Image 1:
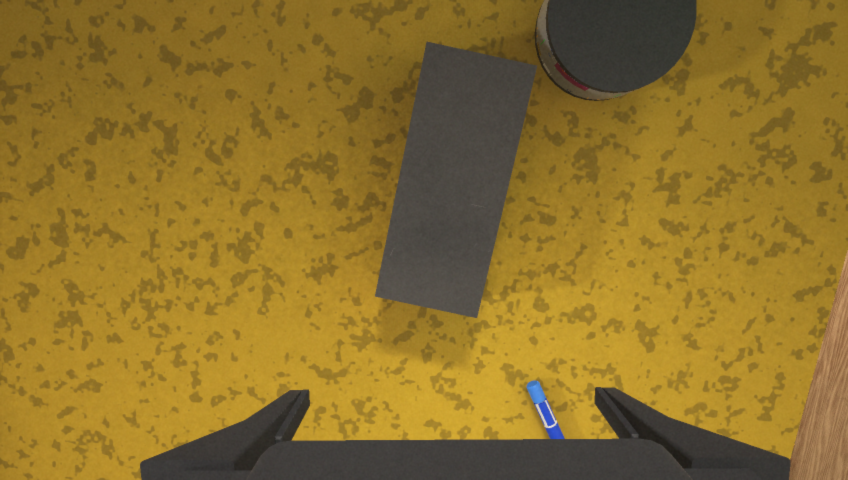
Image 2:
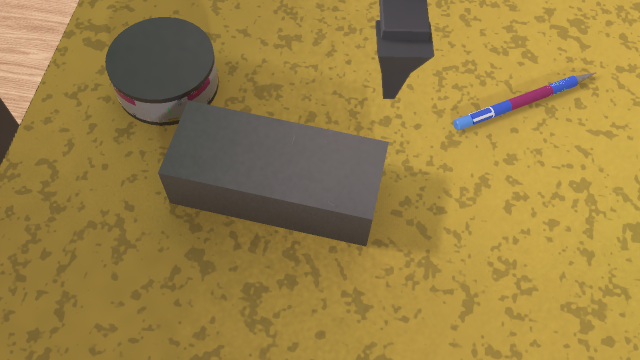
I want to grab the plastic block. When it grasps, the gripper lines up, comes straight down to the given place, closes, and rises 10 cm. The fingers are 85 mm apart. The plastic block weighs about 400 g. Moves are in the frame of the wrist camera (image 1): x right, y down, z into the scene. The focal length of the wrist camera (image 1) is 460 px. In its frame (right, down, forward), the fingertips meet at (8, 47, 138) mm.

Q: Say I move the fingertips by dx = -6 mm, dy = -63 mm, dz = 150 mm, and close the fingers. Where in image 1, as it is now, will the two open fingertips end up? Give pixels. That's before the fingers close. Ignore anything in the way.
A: (358, 215) and (494, 213)

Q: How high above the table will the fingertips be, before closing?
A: 30 mm

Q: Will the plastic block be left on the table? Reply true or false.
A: true

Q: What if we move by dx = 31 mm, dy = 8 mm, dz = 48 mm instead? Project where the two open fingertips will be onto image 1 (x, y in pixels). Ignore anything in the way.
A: (415, 376) and (626, 374)

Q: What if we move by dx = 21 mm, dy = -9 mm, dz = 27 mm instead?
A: (387, 345) and (624, 343)

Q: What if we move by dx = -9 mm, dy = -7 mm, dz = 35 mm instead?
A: (307, 346) and (534, 344)

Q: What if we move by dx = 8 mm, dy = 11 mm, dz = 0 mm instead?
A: (337, 434) and (621, 433)

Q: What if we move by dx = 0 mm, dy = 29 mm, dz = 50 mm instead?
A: (340, 426) and (548, 424)

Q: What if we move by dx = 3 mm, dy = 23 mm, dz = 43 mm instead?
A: (345, 416) and (561, 415)

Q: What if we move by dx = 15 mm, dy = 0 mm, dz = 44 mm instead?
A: (374, 359) and (590, 357)
